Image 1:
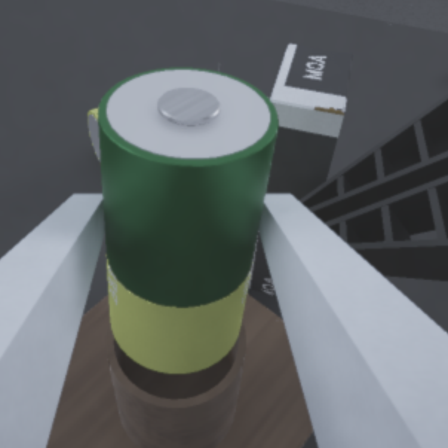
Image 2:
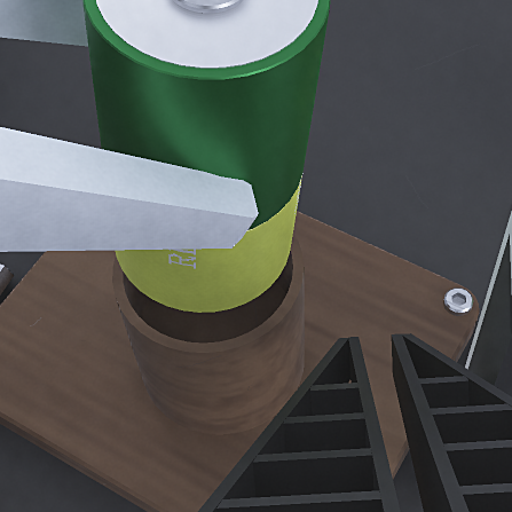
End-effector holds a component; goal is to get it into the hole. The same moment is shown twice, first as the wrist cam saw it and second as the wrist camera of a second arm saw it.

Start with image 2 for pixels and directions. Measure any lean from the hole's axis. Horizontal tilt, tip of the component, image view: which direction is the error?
Left
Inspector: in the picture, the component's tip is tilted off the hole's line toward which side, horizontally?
Left
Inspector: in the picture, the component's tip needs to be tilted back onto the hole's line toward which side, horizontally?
Right
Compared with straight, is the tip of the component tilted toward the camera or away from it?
The tip is tilted 2° away from the camera.
